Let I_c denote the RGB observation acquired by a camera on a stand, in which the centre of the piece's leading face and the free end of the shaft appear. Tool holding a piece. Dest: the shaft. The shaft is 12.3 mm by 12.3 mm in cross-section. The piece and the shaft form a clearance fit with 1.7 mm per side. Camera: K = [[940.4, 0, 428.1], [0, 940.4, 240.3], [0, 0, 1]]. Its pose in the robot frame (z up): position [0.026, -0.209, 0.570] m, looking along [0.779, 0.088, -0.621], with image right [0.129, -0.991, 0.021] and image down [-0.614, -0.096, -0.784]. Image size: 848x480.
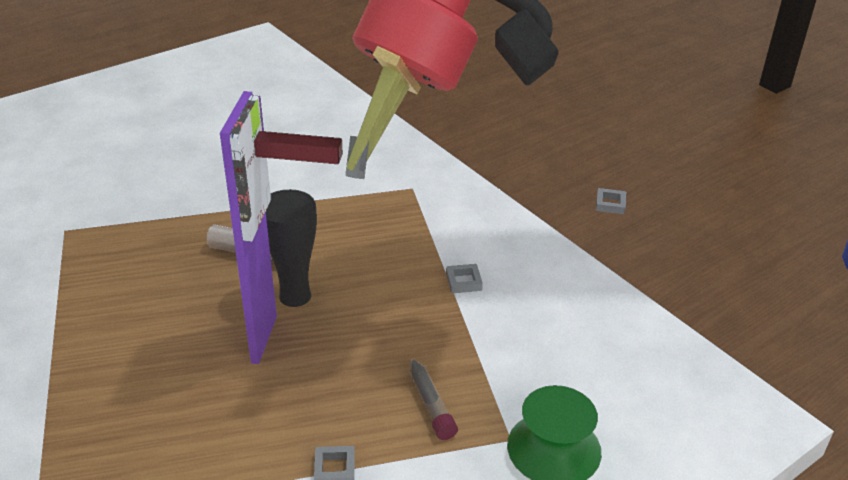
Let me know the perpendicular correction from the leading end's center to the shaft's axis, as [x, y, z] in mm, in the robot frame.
[2.3, 0.0, 2.2]

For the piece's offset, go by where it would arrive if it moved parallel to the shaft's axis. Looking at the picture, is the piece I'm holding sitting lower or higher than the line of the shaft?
lower

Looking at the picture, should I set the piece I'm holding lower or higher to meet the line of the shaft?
higher

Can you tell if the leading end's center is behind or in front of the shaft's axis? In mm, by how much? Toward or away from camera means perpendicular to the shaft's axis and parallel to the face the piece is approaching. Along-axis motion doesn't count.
Hard to tell from this view: somewhere between 8.0 mm in front and 7.0 mm behind. A closer look or another angle would help.

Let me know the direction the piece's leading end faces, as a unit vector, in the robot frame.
[0.04, 1.00, 0.01]

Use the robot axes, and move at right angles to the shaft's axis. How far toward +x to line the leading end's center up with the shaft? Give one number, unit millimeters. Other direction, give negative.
2.3

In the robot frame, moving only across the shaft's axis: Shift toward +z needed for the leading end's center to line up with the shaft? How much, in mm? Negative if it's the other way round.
2.2

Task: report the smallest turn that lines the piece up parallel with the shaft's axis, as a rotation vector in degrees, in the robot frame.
[0, 0, 2]

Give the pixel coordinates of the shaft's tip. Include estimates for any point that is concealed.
[340, 151]

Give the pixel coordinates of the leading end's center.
[351, 157]

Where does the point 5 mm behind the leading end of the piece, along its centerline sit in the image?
[359, 158]

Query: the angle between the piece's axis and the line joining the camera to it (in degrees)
78

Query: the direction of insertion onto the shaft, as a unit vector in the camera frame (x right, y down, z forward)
[-0.99, -0.10, 0.09]

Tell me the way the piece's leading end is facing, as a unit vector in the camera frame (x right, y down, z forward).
[-0.98, -0.13, 0.12]

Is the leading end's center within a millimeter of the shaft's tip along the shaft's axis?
no

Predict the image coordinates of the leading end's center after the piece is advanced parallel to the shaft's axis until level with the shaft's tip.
[340, 156]

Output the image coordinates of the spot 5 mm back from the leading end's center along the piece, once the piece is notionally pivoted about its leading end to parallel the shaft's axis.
[359, 157]

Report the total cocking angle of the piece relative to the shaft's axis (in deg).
2
